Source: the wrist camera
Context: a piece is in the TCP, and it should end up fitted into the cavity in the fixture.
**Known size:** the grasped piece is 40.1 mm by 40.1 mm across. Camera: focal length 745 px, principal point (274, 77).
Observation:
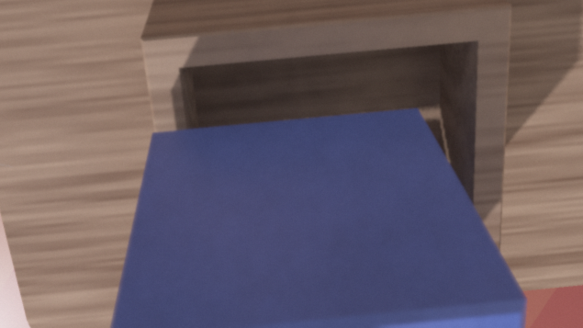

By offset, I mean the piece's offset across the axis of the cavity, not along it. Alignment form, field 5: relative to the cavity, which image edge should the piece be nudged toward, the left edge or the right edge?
Right edge
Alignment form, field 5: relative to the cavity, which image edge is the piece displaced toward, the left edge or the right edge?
Left edge
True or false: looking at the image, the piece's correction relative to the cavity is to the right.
True
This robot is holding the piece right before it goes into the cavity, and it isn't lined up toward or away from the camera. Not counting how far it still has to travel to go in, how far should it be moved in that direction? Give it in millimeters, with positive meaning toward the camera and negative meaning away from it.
+4.5 mm
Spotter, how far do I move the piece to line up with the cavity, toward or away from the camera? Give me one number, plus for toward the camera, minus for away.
+4.5 mm
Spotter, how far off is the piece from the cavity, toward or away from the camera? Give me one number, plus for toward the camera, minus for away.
-4.5 mm
